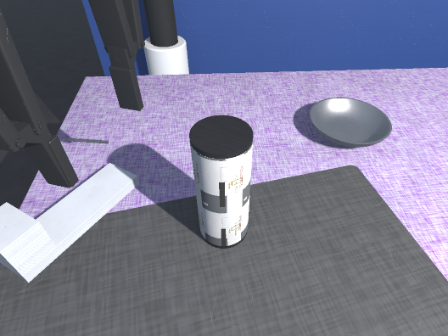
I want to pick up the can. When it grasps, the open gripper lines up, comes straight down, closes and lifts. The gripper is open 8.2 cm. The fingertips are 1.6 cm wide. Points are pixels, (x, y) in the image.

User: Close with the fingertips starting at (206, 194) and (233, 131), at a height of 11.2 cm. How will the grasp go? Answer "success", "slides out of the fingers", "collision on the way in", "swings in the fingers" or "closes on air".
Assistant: success
